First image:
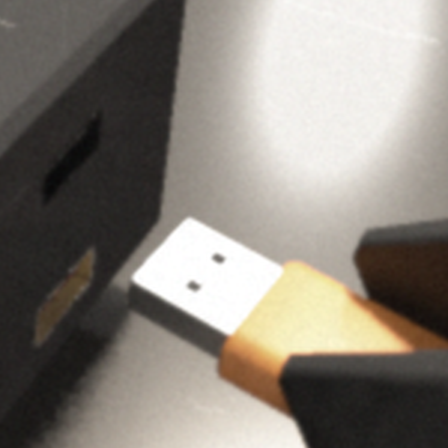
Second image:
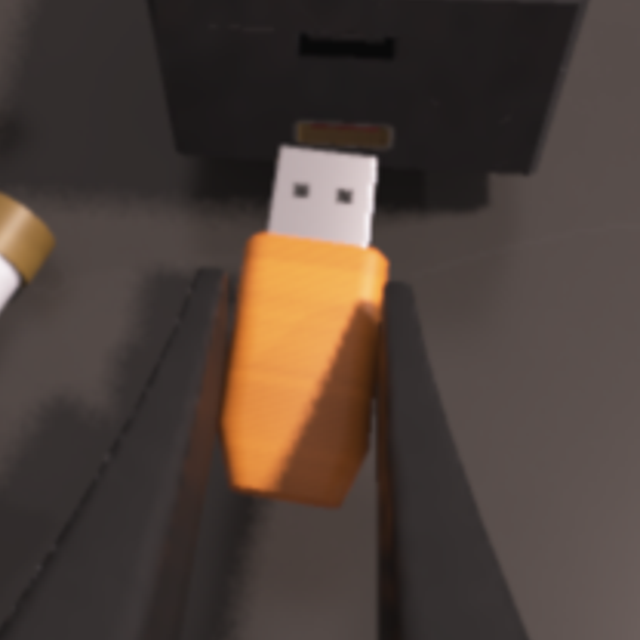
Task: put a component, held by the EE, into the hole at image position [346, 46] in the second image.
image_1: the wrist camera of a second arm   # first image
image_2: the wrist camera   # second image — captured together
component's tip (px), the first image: (155, 261)
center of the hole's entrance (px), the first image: (72, 156)
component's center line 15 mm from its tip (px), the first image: (279, 330)
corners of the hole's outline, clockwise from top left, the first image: (101, 110), (98, 144), (43, 205), (44, 170)
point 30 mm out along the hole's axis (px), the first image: (339, 257)
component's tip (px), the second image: (328, 158)
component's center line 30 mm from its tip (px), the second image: (296, 405)
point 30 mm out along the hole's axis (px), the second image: (336, 267)
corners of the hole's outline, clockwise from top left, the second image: (298, 32), (396, 37), (394, 59), (298, 55)
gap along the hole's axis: 11.6 mm
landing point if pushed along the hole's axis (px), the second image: (332, 83)
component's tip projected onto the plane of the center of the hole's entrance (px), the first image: (61, 223)

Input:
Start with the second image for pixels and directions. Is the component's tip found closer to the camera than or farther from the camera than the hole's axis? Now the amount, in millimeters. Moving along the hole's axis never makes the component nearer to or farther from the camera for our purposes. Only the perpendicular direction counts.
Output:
farther, 8.3 mm

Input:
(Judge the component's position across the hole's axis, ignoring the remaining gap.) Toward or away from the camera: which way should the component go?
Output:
Toward the camera

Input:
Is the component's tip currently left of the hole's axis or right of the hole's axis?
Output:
left

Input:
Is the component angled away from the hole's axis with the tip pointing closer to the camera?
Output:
yes

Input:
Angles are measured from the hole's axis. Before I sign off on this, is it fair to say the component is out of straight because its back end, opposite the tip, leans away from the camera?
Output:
Yes

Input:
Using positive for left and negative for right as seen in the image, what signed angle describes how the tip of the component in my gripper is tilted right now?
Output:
-4°

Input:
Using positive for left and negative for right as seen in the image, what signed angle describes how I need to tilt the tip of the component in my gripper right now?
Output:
4°

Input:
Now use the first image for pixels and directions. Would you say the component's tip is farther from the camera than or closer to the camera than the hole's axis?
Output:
farther

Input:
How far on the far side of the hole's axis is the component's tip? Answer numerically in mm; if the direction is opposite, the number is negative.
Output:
4.4
